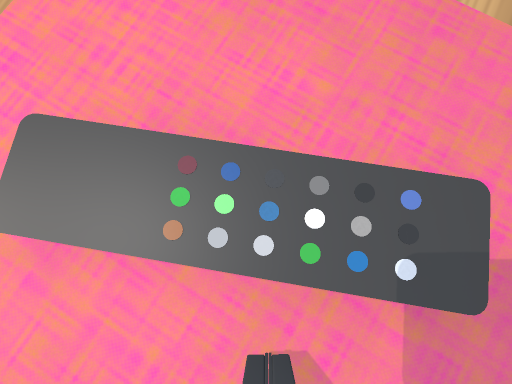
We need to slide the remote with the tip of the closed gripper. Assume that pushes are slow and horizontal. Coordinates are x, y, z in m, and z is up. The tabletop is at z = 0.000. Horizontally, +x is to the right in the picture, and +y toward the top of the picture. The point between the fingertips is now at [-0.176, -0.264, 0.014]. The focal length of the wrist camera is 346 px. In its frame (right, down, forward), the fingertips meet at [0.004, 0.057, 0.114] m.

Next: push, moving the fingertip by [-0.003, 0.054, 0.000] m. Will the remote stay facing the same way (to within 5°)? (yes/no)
no

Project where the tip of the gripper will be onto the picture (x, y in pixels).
[257, 203]

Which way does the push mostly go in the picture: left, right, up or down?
up

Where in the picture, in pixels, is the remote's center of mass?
[237, 210]

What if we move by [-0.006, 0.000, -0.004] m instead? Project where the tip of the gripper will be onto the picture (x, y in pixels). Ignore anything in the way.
[252, 361]
